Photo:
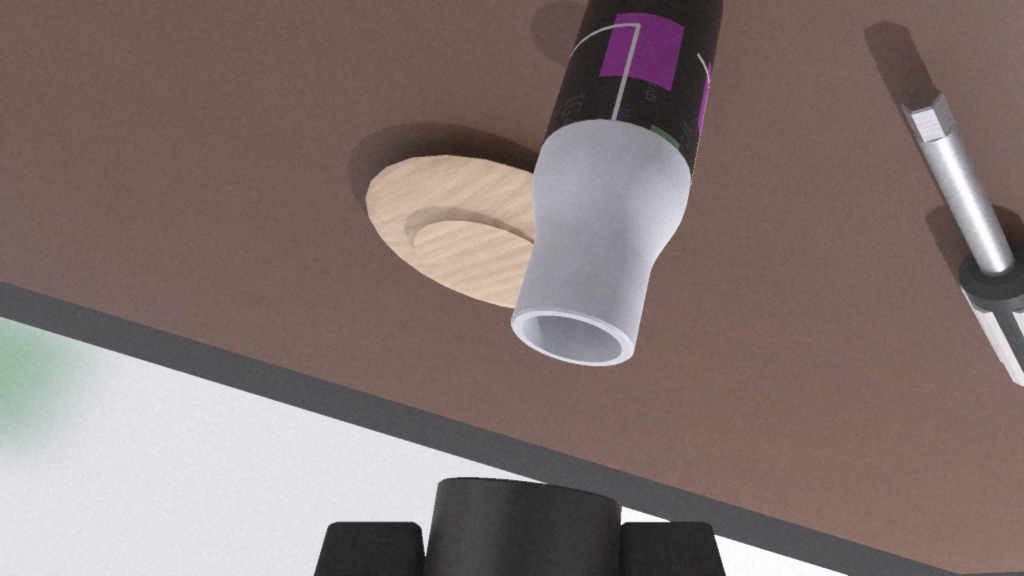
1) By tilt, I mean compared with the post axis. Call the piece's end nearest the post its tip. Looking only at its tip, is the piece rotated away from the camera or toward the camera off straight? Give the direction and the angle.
Toward the camera, 3°
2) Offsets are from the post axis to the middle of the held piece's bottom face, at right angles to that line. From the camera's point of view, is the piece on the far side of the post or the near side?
The near side
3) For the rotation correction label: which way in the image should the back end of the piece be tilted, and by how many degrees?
Left, 8°
